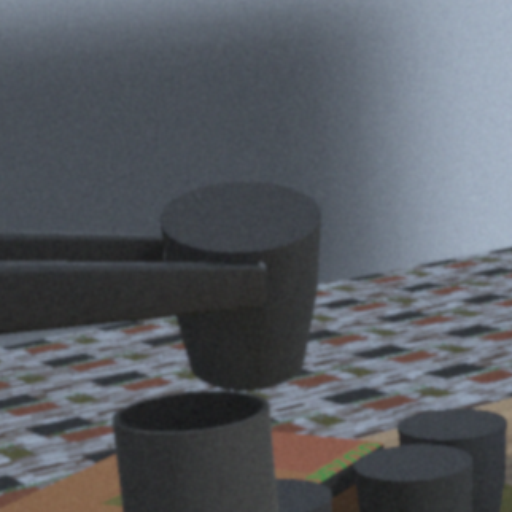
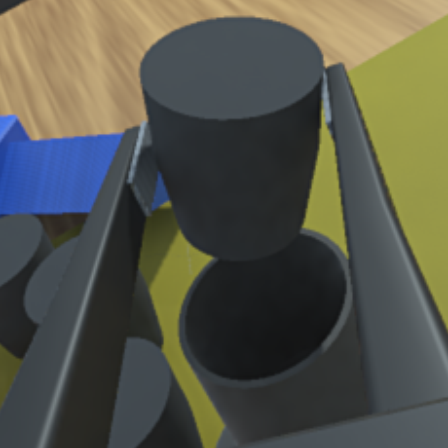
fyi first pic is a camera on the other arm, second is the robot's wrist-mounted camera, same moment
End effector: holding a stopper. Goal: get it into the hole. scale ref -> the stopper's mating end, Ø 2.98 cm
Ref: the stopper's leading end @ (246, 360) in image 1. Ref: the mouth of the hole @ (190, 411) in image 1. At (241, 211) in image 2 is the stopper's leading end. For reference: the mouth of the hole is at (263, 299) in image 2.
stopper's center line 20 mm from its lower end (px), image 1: (243, 274)
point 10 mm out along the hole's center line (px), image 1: (186, 364)
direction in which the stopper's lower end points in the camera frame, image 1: [0.02, 0.81, 0.59]
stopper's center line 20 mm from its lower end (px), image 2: (235, 124)
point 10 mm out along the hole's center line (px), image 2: (243, 260)
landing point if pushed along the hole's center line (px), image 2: (258, 246)
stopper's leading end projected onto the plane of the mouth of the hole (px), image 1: (250, 403)

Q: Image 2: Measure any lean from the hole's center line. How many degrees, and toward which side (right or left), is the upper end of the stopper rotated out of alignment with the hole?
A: 17° to the right

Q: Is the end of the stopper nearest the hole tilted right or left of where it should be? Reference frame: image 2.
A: left

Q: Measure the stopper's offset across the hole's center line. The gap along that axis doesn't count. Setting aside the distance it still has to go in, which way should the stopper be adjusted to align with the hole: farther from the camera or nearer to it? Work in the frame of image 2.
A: Nearer

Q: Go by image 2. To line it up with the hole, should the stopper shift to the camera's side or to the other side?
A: the camera's side

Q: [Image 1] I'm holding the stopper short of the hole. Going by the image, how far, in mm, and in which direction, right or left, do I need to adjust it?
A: 12.6 mm, left

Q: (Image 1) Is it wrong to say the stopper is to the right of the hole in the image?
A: No
